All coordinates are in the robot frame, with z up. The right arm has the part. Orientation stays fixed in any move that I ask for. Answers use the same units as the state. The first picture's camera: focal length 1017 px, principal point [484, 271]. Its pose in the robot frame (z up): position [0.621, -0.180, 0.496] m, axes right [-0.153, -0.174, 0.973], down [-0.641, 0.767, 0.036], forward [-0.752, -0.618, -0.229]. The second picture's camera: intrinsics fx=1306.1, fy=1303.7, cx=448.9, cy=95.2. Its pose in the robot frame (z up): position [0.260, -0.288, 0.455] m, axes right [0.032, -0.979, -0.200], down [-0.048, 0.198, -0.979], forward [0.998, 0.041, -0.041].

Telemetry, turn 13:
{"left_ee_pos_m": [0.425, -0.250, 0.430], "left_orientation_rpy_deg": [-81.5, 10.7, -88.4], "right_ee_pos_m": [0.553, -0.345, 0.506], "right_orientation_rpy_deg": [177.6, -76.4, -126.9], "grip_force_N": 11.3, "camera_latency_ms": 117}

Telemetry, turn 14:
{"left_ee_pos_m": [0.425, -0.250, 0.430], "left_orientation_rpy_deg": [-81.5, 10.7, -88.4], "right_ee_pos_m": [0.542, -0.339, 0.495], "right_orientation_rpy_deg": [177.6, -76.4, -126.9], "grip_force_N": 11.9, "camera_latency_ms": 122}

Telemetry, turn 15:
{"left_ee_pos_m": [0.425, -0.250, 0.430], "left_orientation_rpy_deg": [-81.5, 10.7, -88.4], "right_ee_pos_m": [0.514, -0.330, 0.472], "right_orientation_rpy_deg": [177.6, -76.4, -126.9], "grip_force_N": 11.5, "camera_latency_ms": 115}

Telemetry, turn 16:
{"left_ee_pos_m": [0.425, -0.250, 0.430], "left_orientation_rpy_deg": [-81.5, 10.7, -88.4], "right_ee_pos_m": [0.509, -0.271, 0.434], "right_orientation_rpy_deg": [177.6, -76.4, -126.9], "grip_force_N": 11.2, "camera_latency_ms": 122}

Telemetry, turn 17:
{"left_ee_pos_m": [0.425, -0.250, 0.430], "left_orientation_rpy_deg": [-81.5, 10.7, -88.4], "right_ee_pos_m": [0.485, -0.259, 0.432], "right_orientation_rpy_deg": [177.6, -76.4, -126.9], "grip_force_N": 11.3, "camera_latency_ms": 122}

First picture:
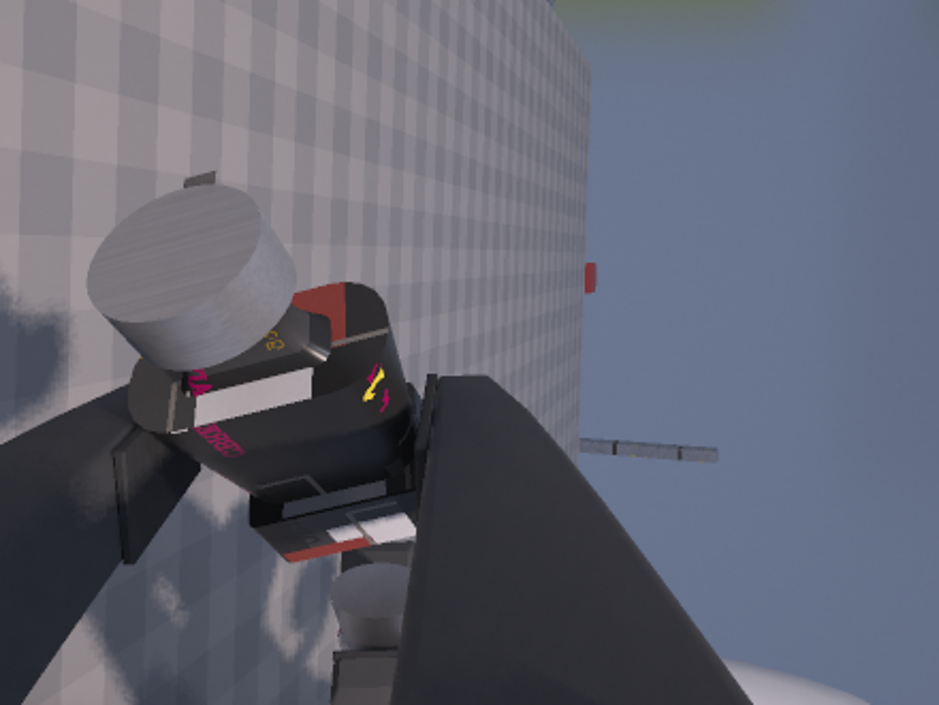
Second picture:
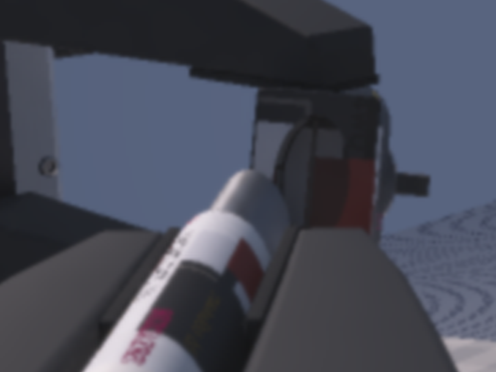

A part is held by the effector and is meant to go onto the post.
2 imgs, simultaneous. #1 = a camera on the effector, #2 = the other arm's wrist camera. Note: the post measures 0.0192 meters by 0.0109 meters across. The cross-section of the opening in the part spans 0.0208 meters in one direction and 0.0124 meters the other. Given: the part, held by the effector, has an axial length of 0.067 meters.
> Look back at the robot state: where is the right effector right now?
[0.485, -0.259, 0.432]

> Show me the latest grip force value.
11.3 N

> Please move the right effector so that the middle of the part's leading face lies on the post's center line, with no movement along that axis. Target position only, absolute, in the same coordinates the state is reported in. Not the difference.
[0.485, -0.254, 0.433]
